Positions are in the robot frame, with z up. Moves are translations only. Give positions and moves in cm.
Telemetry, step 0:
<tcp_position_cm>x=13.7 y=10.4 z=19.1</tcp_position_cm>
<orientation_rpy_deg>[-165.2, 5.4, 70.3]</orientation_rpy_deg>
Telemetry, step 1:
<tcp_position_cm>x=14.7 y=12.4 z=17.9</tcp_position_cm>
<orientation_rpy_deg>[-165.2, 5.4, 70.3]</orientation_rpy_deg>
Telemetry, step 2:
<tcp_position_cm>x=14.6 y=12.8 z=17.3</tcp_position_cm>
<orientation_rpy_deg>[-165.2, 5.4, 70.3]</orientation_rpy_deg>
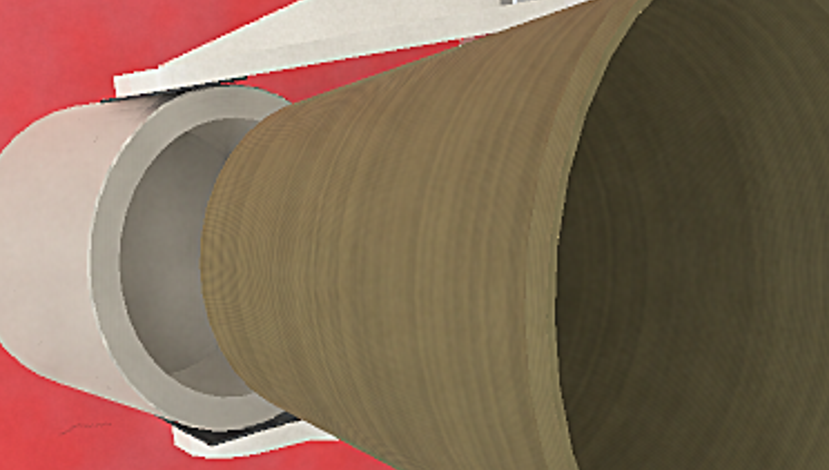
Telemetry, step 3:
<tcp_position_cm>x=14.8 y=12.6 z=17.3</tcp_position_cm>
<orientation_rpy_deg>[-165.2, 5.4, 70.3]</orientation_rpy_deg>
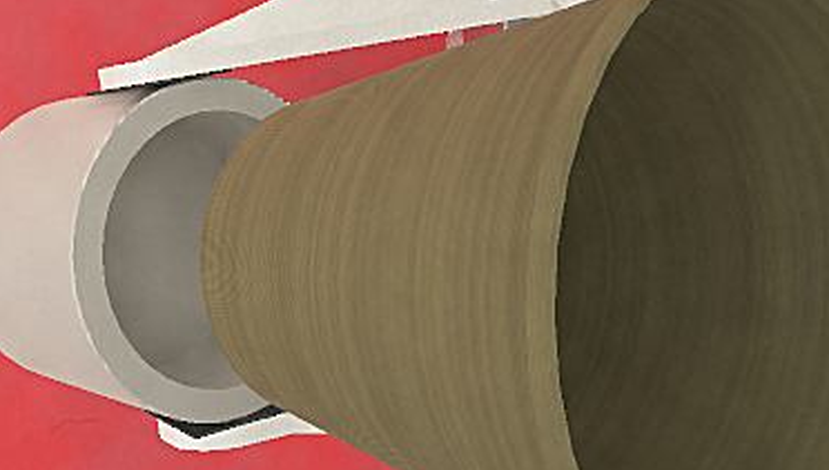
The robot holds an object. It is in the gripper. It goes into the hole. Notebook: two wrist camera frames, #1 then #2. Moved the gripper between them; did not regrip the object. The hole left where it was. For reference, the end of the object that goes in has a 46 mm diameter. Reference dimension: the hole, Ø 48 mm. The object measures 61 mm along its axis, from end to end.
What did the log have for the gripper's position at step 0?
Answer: x=13.7 y=10.4 z=19.1

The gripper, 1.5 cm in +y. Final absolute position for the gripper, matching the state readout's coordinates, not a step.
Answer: x=14.8 y=14.1 z=17.3
